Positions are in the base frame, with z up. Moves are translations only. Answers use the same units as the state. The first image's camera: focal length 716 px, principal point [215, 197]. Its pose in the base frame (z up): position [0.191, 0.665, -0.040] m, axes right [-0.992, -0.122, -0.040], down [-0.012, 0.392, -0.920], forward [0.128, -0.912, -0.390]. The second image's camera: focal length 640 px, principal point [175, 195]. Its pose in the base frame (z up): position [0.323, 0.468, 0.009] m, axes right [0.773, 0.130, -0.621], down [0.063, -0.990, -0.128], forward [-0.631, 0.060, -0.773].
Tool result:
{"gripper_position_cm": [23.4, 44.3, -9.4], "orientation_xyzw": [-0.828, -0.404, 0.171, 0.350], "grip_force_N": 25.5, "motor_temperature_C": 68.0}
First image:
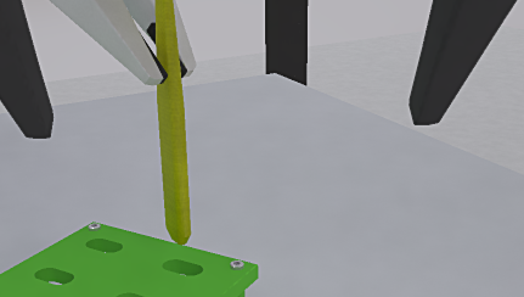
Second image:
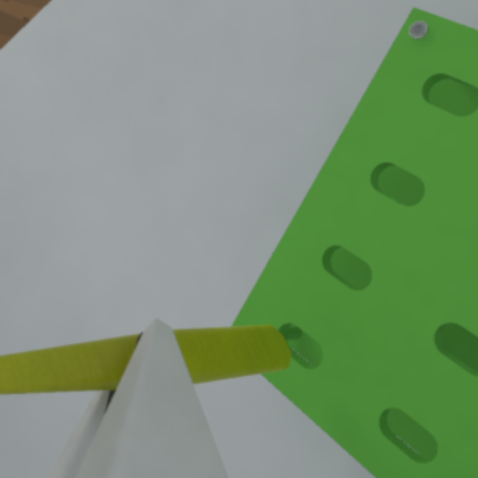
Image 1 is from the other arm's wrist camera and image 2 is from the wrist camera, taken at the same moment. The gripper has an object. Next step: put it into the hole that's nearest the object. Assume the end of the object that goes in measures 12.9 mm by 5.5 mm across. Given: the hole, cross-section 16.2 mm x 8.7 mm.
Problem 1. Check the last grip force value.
25.5 N
